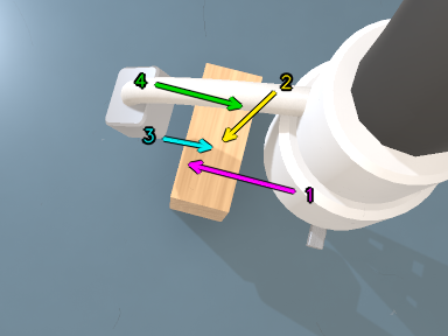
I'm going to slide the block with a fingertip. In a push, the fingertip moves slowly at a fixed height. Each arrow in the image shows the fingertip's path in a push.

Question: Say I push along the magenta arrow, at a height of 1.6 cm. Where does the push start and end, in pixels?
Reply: From (293, 191) to (191, 164)

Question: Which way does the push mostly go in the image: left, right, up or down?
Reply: left

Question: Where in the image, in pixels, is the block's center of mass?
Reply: (214, 145)

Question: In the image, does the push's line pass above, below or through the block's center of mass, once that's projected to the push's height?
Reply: Below it

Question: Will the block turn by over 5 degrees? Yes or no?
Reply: Yes
